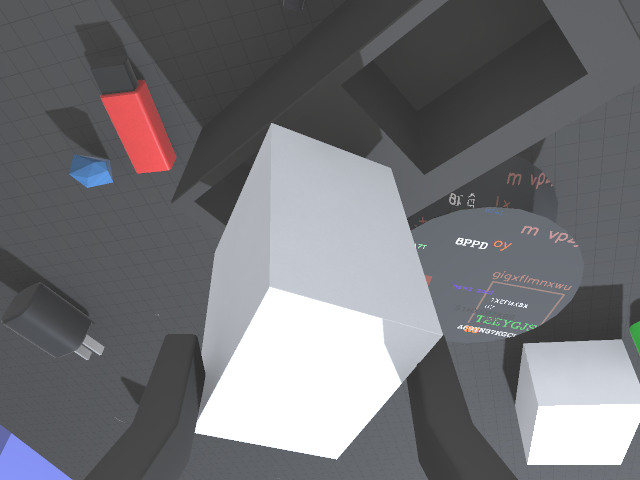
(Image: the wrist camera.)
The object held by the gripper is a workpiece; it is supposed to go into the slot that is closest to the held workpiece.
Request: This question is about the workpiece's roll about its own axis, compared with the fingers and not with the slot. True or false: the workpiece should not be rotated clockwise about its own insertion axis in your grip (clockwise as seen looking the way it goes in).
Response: True
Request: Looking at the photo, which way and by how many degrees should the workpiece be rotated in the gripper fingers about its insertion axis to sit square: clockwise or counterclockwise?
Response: counterclockwise, 24.6°
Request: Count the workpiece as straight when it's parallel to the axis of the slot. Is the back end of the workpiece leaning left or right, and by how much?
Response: Right, 6.9°
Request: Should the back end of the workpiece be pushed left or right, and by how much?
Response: Left, 6.9°
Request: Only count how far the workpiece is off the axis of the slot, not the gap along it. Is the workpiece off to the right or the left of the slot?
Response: It's off to the right.
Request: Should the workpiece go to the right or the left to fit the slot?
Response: It should go to the left.
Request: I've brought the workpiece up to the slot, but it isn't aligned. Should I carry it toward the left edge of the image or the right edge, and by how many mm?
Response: The left edge, 4.1 mm
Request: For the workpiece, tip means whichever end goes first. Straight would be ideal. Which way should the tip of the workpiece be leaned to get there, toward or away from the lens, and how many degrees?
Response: Toward the lens, 5.7°
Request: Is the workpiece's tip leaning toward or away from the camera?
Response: It's leaning away from the camera.
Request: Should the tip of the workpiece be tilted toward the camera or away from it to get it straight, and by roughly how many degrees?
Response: Toward the camera, 5.7°
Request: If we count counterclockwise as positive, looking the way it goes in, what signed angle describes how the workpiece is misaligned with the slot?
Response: 22.9°
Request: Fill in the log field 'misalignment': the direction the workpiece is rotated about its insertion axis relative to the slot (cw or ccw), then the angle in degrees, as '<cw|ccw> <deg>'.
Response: ccw 22.9
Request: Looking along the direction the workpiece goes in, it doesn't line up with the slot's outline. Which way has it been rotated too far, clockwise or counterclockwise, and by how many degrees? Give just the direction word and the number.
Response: counterclockwise 22.9
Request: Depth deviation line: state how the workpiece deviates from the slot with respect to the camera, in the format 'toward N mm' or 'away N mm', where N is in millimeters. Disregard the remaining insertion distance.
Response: toward 4.3 mm
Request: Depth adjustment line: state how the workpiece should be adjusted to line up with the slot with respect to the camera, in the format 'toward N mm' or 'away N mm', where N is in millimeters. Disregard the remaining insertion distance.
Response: away 4.3 mm
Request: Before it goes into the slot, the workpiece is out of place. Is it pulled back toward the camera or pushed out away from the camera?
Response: Pulled back
